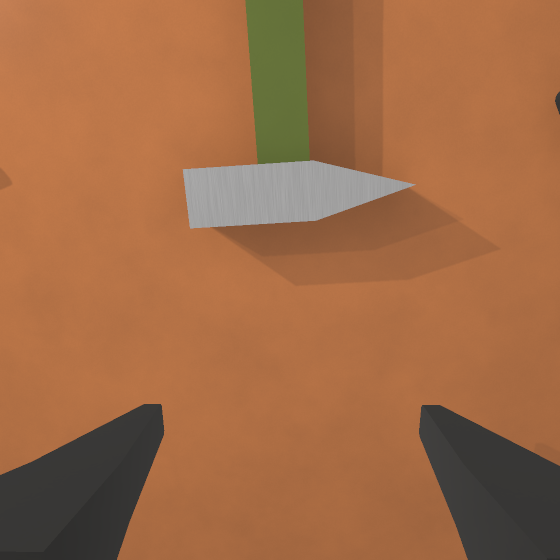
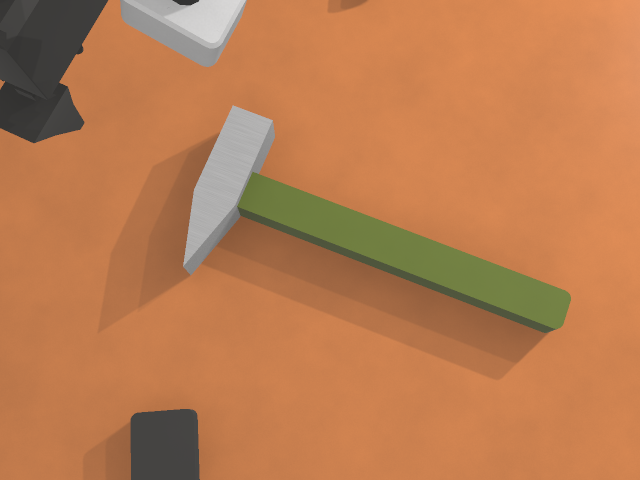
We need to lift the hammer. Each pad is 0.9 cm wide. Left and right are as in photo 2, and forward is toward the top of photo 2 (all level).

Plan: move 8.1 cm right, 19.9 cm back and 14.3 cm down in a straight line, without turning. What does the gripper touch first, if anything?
Nothing
